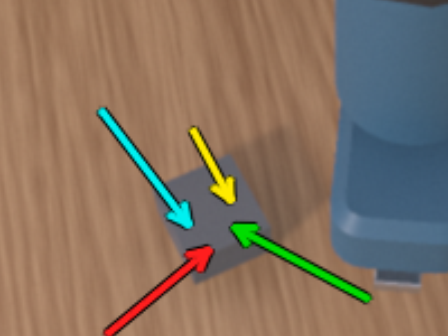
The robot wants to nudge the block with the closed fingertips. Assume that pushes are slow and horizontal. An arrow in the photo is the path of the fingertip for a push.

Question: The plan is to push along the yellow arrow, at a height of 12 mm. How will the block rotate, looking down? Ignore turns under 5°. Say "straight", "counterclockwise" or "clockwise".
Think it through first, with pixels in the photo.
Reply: The push goes from (193, 130) to (230, 199).
In the photo, it goes mostly down.
The center of mass is at (212, 219).
The push's line passes right of the center of mass.
Pushing down, right of the center of mass, turns it clockwise.
Answer: clockwise
